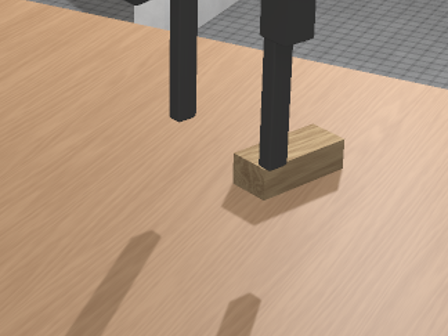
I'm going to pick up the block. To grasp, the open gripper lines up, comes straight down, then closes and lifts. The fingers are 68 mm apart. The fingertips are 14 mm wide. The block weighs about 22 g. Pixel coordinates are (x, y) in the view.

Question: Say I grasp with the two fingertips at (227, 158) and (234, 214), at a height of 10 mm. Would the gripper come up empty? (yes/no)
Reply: yes
